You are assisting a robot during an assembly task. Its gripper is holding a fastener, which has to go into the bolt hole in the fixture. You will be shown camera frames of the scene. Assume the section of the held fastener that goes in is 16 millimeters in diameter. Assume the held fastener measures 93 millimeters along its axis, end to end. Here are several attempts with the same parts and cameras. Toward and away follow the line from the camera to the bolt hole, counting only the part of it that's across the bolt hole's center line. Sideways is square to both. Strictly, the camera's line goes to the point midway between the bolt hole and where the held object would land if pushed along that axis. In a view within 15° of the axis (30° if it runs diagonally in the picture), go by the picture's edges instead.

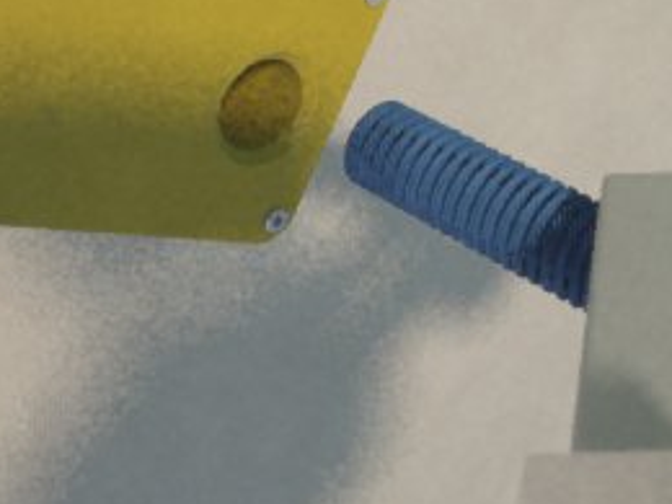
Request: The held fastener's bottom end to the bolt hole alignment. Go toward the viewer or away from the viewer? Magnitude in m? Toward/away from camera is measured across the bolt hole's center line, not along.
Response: toward, 0.004 m
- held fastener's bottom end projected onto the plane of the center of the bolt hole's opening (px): (293, 97)
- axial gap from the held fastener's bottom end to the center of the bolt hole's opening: 0.021 m

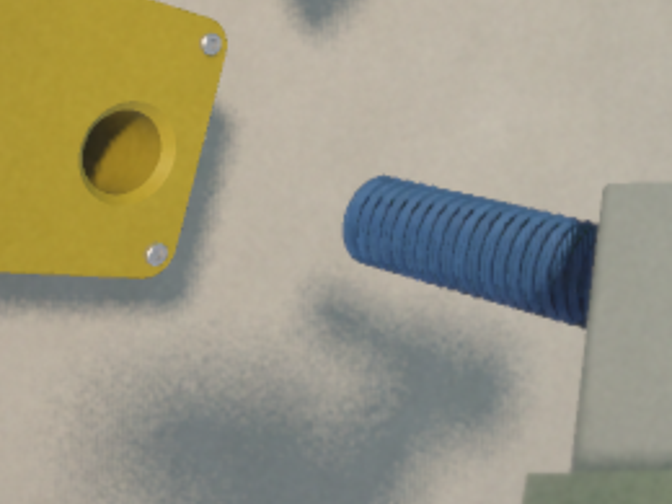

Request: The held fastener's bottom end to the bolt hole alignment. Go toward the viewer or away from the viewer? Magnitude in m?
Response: toward, 0.001 m
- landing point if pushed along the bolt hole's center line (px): (130, 163)
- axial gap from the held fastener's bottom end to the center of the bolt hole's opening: 0.066 m

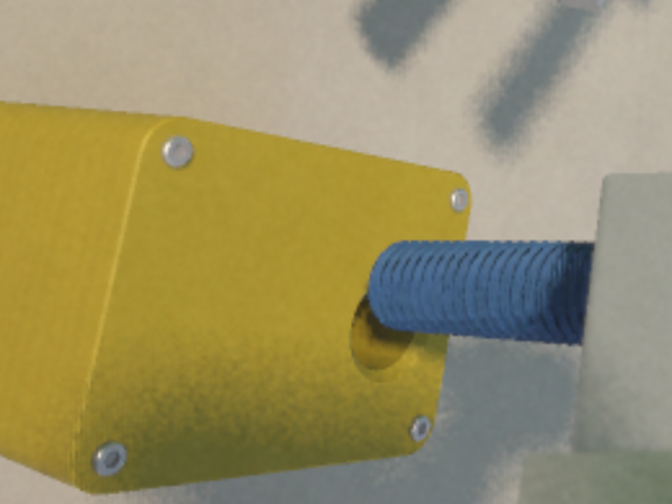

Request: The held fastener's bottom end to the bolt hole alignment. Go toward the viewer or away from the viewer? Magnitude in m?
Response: away, 0.013 m
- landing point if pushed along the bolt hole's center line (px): (354, 276)
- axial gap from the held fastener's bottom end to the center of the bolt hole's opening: 0.012 m

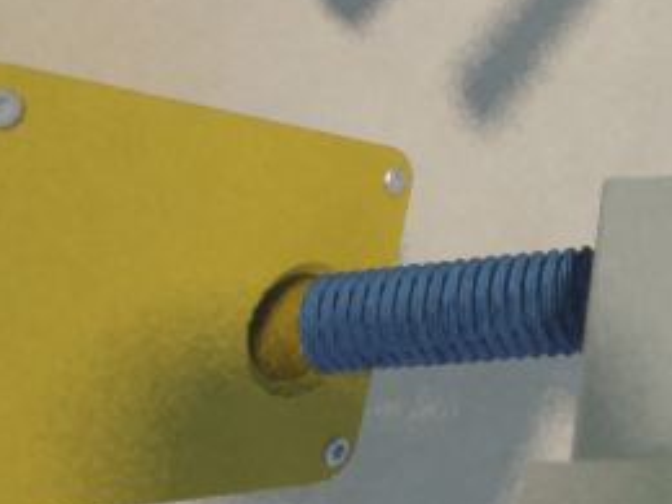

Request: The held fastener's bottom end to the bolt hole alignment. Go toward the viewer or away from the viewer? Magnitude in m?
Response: toward, 0.001 m
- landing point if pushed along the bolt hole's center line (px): (314, 319)
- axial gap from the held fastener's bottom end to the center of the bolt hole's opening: 0.003 m

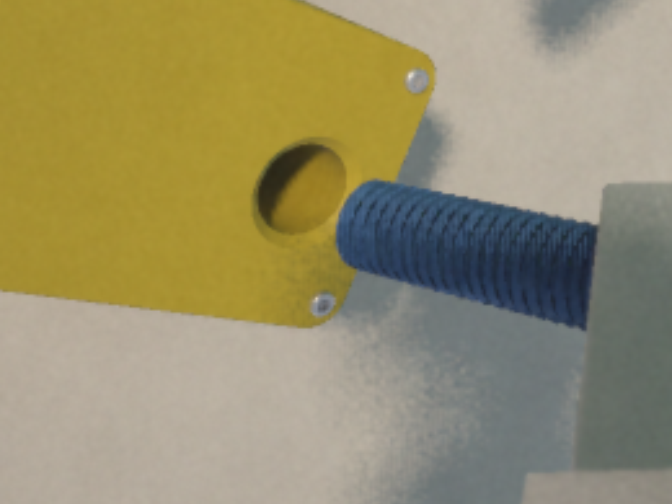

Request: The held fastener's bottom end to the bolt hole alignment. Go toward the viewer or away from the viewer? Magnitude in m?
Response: toward, 0.001 m
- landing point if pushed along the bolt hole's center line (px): (318, 191)
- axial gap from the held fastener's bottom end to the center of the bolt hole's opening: 0.017 m

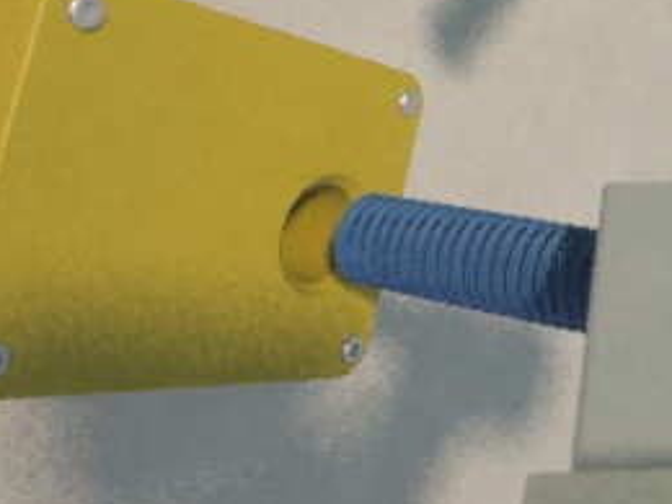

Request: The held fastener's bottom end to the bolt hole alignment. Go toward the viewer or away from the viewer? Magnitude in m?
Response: toward, 0.002 m
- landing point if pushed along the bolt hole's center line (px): (336, 230)
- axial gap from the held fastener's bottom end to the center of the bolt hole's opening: 0.007 m

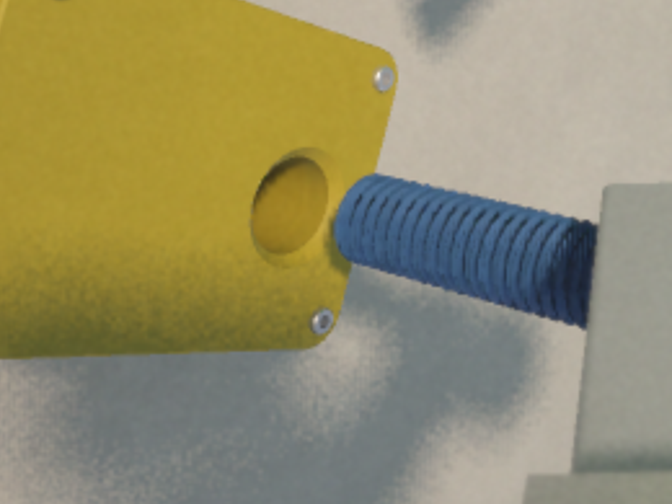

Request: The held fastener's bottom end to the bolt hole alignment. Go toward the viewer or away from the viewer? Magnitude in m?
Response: toward, 0.002 m
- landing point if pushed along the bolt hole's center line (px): (310, 203)
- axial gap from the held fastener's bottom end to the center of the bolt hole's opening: 0.013 m

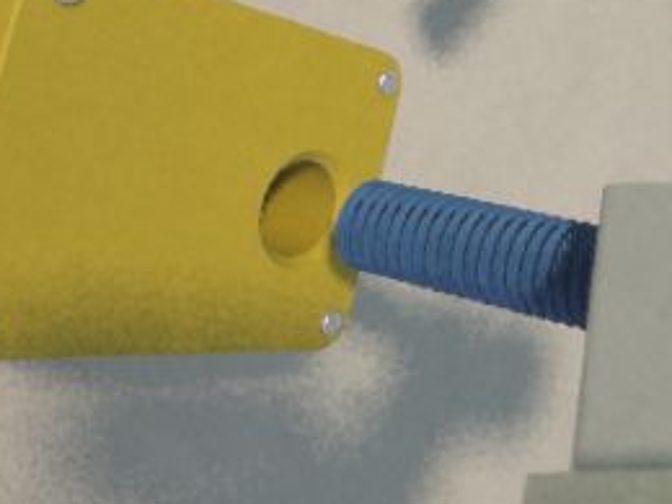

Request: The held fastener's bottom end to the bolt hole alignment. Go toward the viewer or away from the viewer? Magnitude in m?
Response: 0.000 m
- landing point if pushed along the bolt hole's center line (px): (307, 210)
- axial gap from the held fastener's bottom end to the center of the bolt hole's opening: 0.014 m
